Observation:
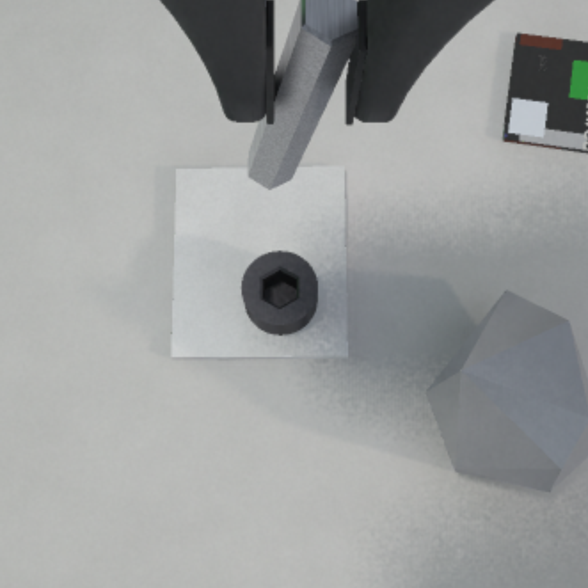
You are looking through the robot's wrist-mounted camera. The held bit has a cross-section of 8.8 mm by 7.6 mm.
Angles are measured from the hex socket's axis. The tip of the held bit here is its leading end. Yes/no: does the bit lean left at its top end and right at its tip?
no

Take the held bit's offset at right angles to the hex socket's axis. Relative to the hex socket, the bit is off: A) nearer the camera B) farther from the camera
B
